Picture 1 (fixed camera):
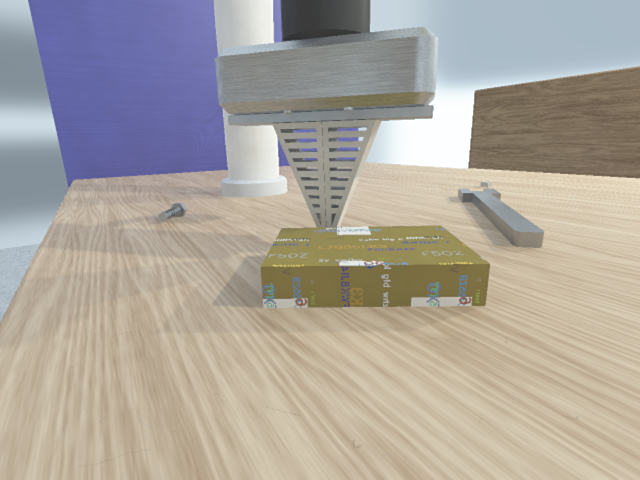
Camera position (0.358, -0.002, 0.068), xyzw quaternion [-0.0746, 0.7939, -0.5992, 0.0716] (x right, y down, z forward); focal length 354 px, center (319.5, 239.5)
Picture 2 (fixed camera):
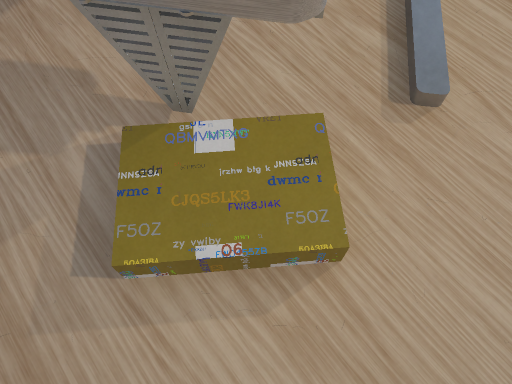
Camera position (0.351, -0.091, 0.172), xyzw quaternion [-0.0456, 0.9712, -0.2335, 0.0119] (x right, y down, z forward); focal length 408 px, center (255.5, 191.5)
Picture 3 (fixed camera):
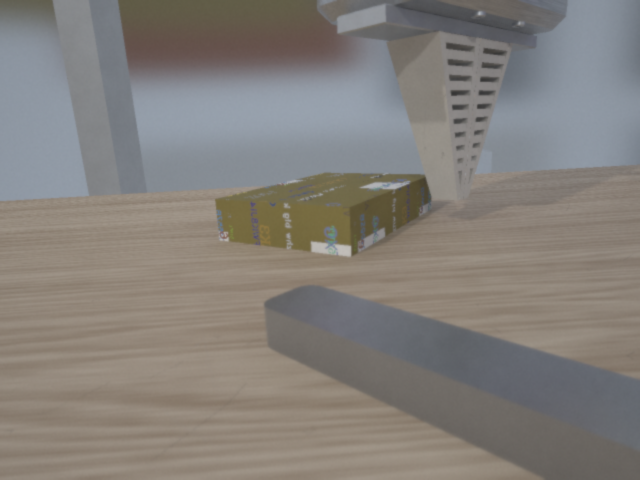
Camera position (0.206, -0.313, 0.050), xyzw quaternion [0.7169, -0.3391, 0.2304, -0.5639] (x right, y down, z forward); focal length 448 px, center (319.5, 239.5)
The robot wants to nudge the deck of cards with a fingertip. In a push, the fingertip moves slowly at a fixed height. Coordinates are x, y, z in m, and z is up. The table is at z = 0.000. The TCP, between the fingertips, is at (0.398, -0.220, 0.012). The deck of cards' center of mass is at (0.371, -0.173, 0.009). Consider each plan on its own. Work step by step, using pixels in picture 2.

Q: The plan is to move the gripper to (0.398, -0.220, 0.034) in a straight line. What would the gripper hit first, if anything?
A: Path of the gripper's tip: (185, 101) to (178, 69)
Height above the table: 0.012 m to 0.034 m
Nothing is in the way.
Answer: Nothing

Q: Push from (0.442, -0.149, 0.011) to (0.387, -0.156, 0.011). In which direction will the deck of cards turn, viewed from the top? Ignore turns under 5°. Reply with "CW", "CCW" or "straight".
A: Center of mass: (228, 192)
Path: (57, 225) to (187, 222)
Looking along the push, its line passes 0.015 m right of the center of mass.
Pushing on the right turns it counterclockwise.
Answer: CCW
